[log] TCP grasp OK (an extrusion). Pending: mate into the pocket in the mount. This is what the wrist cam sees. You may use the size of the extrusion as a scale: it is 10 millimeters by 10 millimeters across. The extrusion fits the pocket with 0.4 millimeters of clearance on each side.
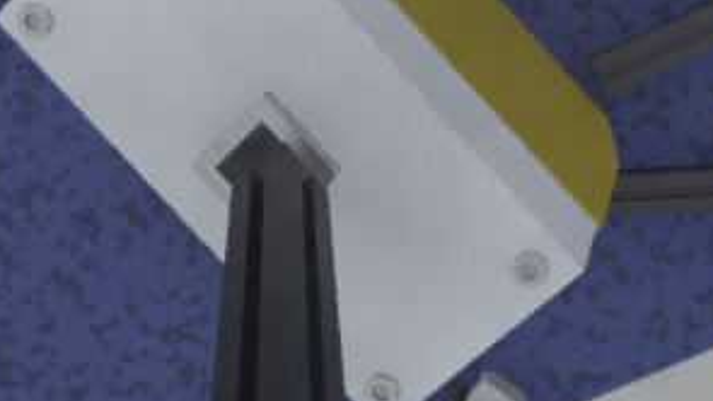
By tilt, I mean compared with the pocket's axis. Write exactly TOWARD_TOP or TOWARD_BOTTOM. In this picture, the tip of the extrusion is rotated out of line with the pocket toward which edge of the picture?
TOWARD_TOP
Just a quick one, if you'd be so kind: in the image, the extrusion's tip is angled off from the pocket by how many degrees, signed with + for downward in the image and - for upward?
-6°
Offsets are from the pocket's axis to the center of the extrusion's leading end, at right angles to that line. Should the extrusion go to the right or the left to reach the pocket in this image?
The left
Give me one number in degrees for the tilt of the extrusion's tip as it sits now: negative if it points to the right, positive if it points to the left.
+16°
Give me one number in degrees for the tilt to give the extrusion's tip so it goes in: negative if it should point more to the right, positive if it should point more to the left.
-16°
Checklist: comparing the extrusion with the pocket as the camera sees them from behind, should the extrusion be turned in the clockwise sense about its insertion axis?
No
